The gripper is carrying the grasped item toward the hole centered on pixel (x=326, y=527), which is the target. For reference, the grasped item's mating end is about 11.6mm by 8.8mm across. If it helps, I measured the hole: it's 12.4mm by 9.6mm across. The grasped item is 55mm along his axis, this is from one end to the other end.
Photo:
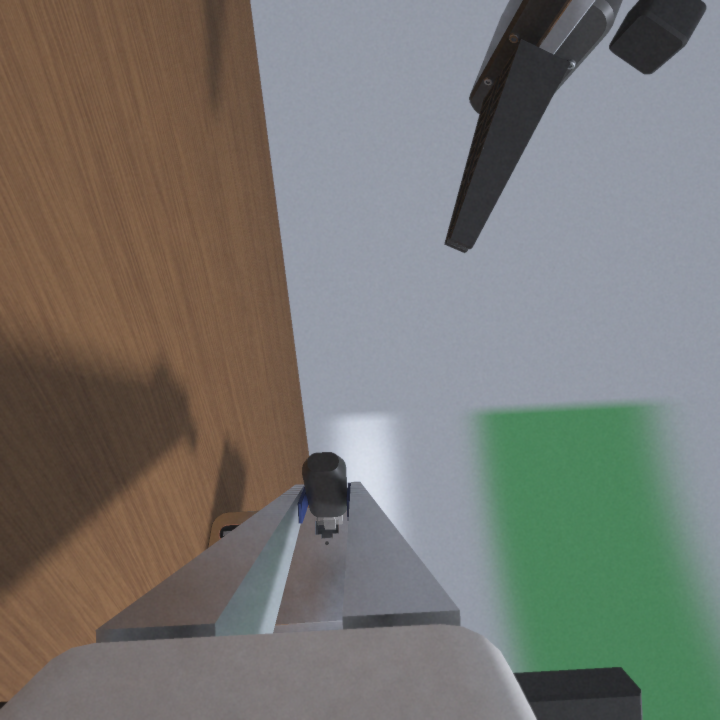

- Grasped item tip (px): (330, 517)
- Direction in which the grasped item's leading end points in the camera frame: [0.00, 0.65, 0.76]
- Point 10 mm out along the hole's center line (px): (325, 520)
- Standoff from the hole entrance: 0.0385 m
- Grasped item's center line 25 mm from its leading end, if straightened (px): (326, 495)
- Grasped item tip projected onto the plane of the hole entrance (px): (335, 545)

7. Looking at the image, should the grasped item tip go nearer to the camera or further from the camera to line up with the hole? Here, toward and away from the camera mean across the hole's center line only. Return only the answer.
Further

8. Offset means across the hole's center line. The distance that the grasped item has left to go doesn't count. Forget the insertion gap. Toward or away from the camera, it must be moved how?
Away from the camera

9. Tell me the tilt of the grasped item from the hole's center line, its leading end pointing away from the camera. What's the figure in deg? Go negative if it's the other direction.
0

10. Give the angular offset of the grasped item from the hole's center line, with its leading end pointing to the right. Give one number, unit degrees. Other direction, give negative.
-1
